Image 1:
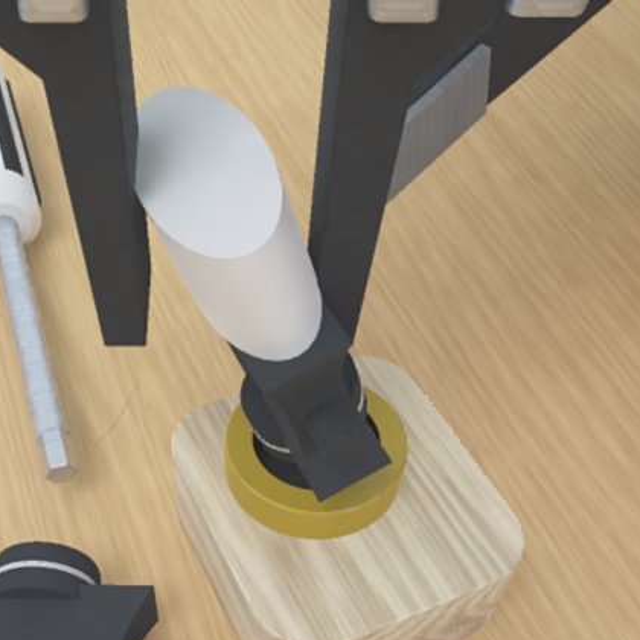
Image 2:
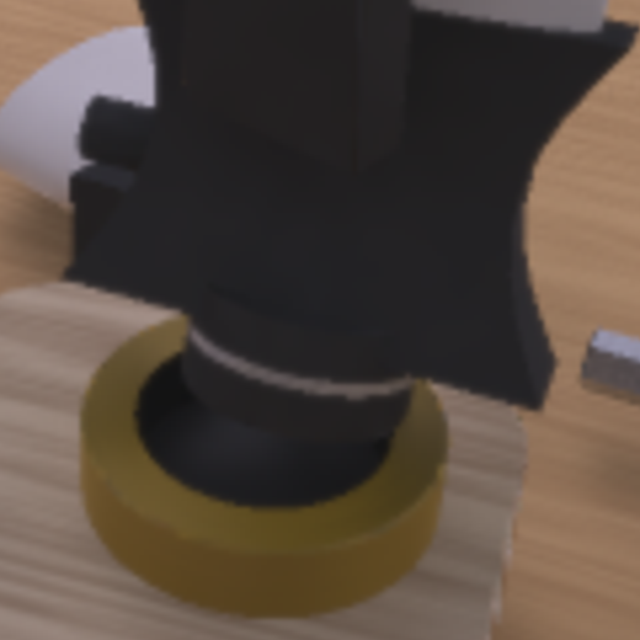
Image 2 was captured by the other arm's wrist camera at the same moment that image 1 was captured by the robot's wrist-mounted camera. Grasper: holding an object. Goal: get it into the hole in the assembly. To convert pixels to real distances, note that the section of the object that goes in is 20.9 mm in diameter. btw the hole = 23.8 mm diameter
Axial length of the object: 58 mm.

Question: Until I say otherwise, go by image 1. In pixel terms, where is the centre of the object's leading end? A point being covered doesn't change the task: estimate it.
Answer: (311, 416)
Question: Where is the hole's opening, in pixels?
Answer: (316, 438)
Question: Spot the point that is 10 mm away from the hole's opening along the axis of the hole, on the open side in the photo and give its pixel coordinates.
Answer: (321, 402)
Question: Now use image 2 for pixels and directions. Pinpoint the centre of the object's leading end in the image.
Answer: (291, 393)
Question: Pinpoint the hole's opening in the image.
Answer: (263, 416)
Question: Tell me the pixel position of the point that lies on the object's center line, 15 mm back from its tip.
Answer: (323, 238)
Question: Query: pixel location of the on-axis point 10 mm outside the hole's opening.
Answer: (269, 332)
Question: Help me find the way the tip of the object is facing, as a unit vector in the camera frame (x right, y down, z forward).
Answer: [-0.15, 0.95, 0.27]
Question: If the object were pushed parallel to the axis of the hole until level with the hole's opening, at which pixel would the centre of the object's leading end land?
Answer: (289, 423)
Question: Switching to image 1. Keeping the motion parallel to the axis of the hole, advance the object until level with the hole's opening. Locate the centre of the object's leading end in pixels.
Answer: (310, 429)
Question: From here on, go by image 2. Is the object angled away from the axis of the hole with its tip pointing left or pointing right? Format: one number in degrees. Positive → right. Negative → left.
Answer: -7
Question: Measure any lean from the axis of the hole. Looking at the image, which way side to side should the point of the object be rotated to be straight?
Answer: Right
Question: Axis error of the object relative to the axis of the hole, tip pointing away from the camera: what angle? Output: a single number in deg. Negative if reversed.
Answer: -19
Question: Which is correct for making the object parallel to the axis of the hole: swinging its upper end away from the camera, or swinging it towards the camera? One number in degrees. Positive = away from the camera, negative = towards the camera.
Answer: -19
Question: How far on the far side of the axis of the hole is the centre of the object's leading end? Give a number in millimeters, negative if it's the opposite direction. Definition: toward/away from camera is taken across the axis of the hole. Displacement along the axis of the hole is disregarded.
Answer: -0.5
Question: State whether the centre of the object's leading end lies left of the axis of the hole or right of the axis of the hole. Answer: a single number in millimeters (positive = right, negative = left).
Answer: +2.4
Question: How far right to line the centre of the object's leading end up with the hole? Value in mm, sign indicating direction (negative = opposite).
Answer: -2.4
